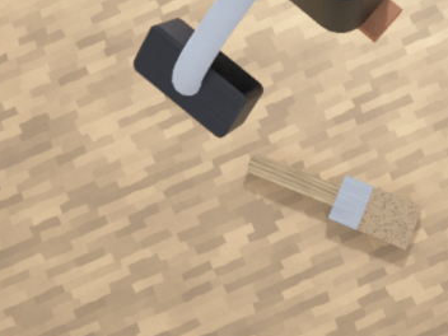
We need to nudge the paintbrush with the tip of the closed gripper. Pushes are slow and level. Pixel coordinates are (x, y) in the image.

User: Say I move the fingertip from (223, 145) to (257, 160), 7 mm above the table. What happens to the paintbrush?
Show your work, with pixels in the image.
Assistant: In the image, it goes mostly right.
The center of mass is at (343, 199).
The push's line passes through the center of mass.
Pushing right, through the center of mass, slides it with almost no turn.
Answer: It slides along with almost no turn.
